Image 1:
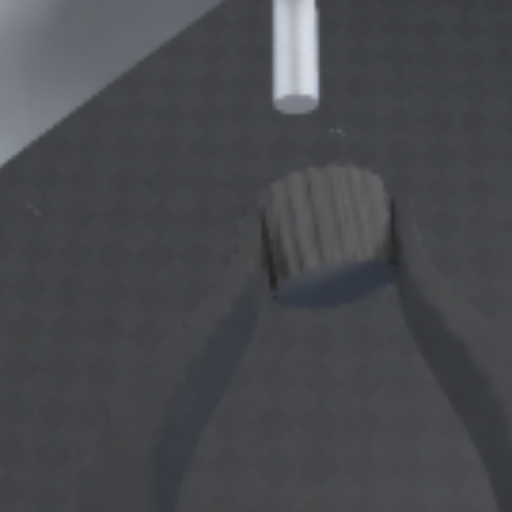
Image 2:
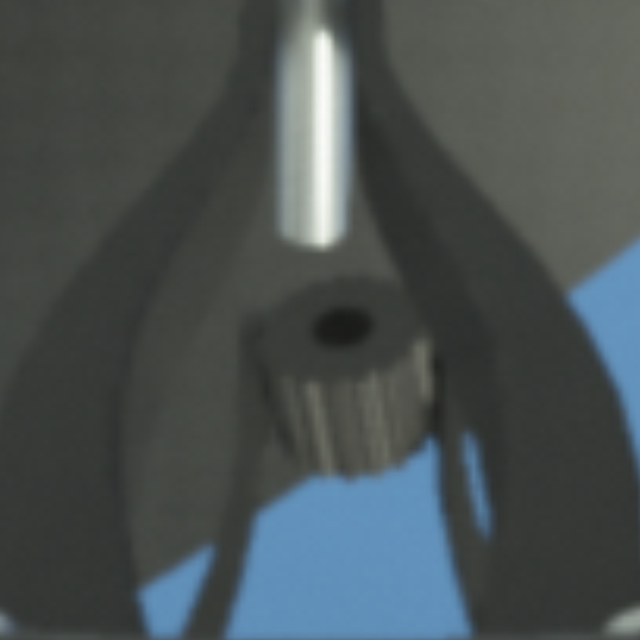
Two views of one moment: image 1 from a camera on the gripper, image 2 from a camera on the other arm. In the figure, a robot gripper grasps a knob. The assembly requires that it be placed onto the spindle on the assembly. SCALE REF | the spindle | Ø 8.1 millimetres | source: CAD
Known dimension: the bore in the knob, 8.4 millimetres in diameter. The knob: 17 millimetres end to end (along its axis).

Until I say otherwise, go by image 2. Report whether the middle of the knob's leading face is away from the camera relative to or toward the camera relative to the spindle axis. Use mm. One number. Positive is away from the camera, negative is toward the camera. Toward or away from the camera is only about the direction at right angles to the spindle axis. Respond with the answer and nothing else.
0

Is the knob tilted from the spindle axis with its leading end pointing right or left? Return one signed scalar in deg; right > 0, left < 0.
-8

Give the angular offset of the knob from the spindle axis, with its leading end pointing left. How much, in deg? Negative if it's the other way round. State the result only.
8

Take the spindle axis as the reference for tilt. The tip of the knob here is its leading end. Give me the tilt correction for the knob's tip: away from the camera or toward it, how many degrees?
Toward the camera, 4°

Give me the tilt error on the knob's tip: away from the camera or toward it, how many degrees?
Away from the camera, 4°

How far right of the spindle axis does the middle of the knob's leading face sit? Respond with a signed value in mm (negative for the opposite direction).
4
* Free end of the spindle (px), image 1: (296, 103)
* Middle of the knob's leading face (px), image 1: (320, 195)
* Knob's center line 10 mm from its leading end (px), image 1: (329, 246)
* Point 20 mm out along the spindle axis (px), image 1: (298, 205)
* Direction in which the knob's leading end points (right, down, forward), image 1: [-0.15, -0.86, 0.49]
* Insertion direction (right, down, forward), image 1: [-0.01, -0.91, 0.42]
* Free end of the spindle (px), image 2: (312, 223)
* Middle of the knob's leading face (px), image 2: (342, 327)
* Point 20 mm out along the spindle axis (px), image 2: (312, 339)
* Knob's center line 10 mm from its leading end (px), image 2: (352, 384)
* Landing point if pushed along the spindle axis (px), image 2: (344, 221)
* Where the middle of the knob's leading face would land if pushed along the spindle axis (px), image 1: (317, 103)
